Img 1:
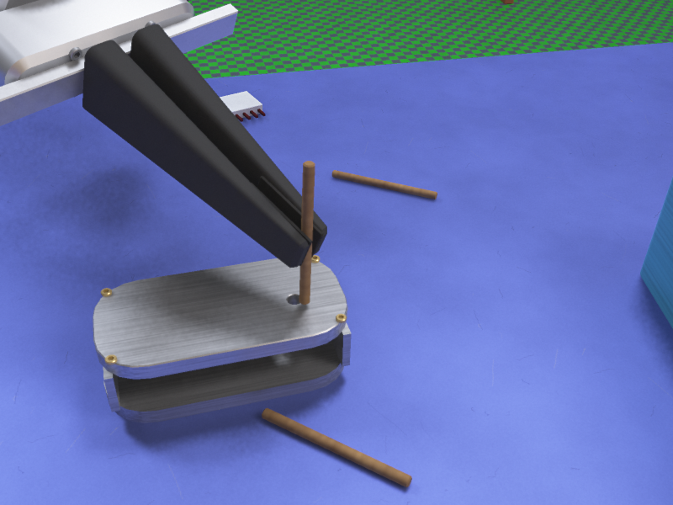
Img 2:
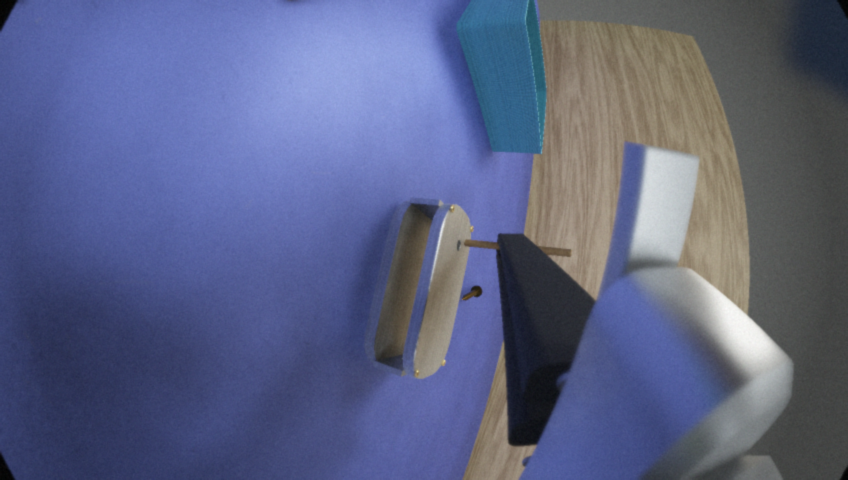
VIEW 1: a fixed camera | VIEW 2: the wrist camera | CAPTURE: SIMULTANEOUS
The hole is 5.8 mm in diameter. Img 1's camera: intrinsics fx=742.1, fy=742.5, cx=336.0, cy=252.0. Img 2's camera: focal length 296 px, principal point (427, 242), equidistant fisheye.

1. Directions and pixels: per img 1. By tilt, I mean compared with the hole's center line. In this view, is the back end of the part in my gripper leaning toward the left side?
No

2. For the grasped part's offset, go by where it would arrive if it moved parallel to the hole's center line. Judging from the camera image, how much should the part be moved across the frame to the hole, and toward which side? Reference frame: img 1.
4 mm toward the left

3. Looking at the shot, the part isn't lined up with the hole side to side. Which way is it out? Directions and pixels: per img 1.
Right

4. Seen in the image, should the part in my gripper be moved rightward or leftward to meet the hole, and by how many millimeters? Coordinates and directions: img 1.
Leftward, 4 mm

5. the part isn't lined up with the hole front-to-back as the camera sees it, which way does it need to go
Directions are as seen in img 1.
back, away from the camera

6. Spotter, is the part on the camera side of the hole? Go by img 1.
Yes

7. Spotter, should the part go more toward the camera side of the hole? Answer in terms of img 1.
No
